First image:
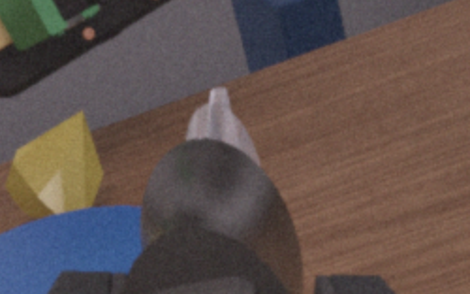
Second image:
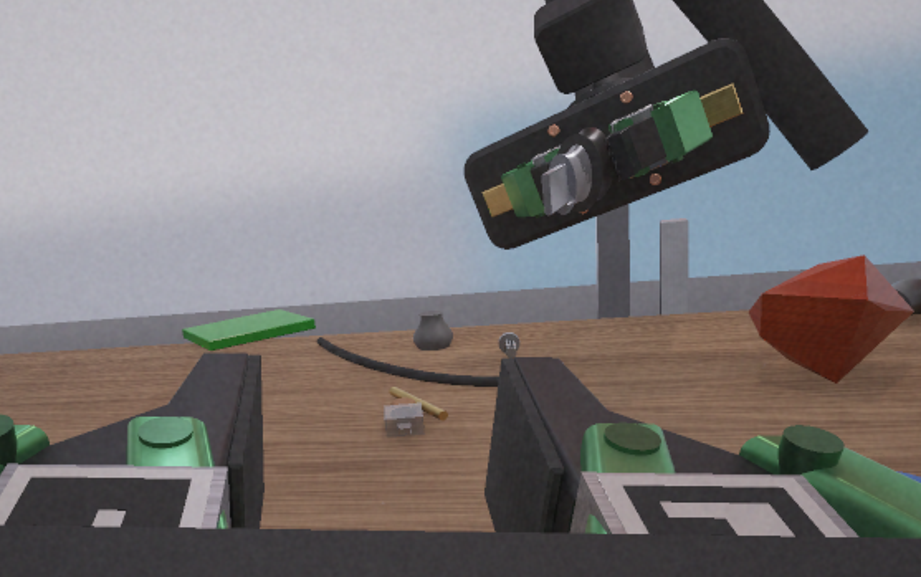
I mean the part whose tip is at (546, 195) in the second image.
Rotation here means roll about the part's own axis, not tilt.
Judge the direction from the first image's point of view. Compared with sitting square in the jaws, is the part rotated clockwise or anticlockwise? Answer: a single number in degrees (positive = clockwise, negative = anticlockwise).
-16
